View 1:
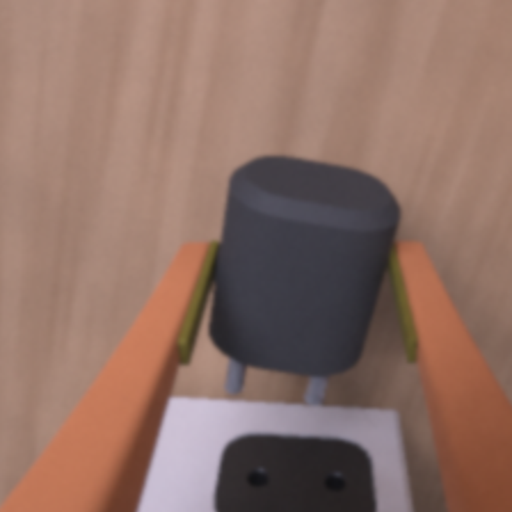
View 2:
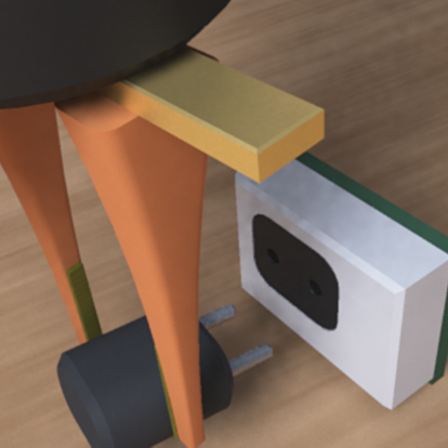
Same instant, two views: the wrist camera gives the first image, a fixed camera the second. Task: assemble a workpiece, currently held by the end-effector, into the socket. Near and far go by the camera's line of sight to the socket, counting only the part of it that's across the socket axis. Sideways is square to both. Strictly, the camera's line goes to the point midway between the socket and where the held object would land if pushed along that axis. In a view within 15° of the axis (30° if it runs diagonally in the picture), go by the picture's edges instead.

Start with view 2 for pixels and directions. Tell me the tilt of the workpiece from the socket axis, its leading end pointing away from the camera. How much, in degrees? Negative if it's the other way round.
-2
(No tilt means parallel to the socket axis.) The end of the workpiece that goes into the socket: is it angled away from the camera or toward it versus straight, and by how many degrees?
Toward the camera, 2°
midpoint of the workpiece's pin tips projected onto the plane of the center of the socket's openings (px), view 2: [309, 291]
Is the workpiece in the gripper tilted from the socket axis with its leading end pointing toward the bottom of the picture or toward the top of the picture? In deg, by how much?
down, 6°
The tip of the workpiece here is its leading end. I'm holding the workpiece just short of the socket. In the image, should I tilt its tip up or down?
Up
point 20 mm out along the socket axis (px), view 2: [243, 303]
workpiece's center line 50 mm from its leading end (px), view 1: [313, 209]
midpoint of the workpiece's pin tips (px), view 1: [273, 394]
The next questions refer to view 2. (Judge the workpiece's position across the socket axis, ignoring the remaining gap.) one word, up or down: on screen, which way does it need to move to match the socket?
up
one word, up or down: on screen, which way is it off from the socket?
down
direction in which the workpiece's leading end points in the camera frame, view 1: [-0.20, 0.87, 0.46]
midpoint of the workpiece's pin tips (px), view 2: [250, 329]
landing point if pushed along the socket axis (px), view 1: [268, 469]
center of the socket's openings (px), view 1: [296, 479]
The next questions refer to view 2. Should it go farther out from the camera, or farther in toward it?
Farther out from the camera, 2 mm.
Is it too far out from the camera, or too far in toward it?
Too far in toward the camera, 2 mm.
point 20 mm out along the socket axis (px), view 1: [302, 417]
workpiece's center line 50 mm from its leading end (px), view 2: [99, 402]
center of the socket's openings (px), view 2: [293, 272]
